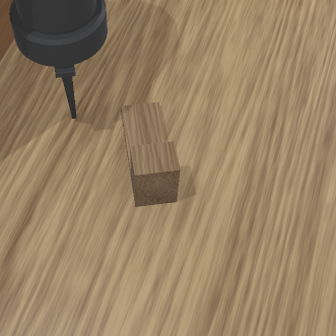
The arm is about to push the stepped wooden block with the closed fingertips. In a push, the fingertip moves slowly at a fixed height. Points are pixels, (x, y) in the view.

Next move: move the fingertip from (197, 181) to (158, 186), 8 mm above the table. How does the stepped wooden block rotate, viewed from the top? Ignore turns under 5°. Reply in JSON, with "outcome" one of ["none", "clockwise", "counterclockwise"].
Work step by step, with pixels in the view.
In the view, it goes mostly left.
The center of mass is at (151, 162). Projected to the push's height, it's at (151, 170).
The push's line passes below the center of mass.
Pushing left, below the center of mass, turns it clockwise.
Answer: {"outcome": "clockwise"}
